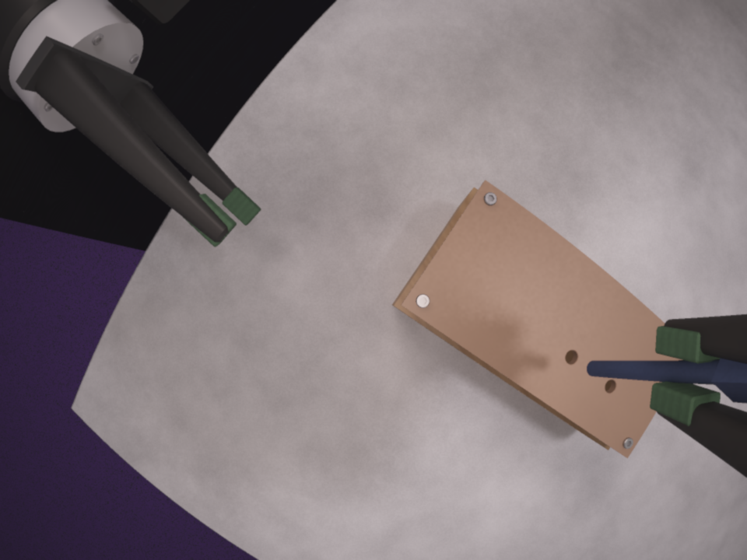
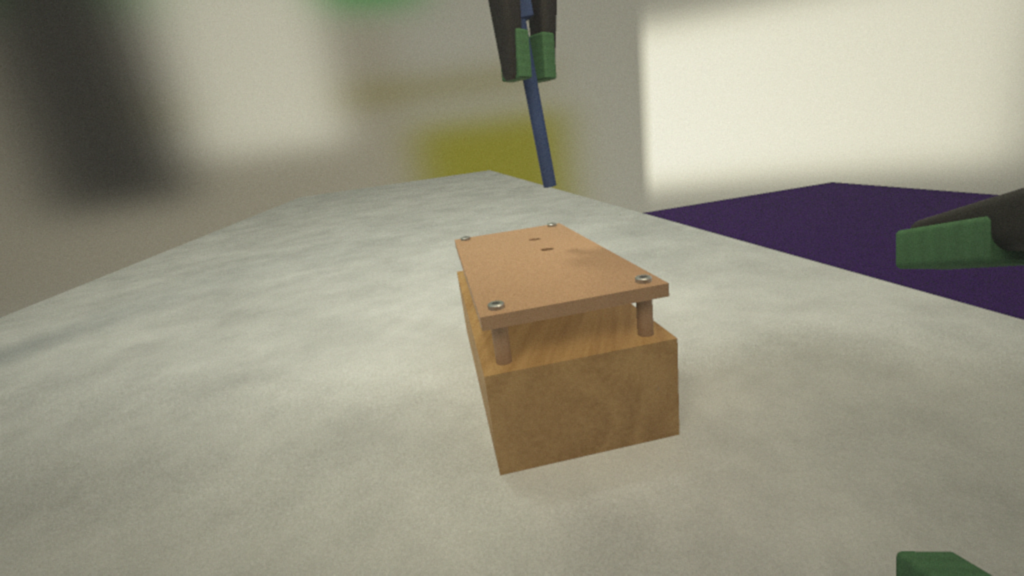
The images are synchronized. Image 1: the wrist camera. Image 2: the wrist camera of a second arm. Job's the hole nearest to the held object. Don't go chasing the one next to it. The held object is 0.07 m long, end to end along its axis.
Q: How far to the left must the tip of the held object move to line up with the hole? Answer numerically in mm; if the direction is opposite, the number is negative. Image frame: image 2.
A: +3.8
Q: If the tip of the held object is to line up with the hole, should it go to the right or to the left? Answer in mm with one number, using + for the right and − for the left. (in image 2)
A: -3.8
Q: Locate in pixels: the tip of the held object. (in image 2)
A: [550, 186]
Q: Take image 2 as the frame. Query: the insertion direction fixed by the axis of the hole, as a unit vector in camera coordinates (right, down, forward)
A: [0.12, 0.94, 0.30]
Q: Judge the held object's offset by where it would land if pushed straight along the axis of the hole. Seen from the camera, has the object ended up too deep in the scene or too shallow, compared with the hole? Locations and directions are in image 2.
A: Too shallow
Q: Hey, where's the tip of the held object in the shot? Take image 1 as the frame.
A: [593, 368]
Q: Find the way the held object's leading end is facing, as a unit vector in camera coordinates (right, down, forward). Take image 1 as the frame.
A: [0.00, 0.17, 0.99]
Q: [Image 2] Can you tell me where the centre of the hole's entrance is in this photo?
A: [547, 249]
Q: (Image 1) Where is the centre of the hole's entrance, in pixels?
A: [571, 357]
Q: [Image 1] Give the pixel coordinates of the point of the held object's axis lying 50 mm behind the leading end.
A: [699, 371]
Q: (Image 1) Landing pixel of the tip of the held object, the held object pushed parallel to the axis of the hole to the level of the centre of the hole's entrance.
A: [560, 358]
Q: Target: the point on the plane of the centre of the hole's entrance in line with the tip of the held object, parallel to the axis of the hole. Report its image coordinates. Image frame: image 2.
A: [556, 249]
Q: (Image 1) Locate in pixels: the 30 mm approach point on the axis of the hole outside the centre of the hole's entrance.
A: [611, 368]
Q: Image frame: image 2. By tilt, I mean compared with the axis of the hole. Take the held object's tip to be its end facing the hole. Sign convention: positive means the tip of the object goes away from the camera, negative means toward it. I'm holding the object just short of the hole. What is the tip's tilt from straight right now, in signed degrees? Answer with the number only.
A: 5
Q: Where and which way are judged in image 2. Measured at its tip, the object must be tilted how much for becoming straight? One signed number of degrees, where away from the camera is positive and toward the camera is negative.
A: -5°
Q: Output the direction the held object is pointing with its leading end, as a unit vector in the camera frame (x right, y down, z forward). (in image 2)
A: [0.22, 0.90, 0.37]
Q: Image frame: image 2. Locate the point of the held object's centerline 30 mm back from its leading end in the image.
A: [535, 107]
